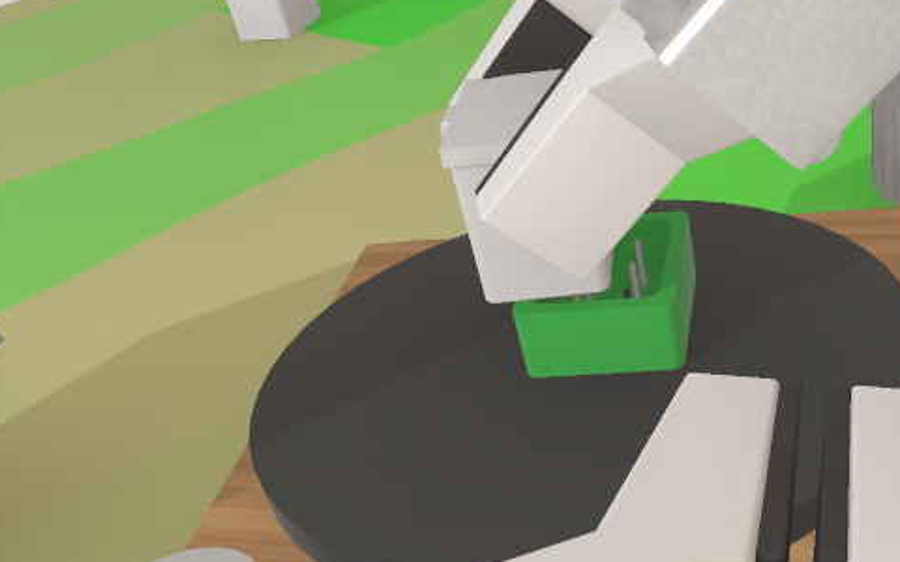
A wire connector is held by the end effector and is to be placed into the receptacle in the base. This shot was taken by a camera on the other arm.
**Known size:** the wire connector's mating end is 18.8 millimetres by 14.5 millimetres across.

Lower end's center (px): (554, 259)
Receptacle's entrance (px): (604, 259)
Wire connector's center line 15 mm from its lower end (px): (528, 142)
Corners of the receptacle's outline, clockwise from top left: (556, 226), (672, 218), (658, 296), (529, 304)
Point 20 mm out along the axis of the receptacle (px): (574, 97)
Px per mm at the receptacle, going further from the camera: 3.9

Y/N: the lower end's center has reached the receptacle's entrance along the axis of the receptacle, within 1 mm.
Yes
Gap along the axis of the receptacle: 0.1 mm
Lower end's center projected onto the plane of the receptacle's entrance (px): (554, 261)
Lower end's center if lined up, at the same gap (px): (604, 258)

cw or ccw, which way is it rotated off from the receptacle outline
ccw

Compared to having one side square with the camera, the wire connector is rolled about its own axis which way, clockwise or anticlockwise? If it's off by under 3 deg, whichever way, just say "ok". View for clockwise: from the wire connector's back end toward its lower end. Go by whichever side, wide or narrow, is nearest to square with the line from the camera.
Clockwise

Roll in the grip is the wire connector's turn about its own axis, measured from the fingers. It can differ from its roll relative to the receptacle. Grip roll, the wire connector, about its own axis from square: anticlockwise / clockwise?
Clockwise

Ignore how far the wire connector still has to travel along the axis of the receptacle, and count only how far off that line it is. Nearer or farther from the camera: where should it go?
nearer
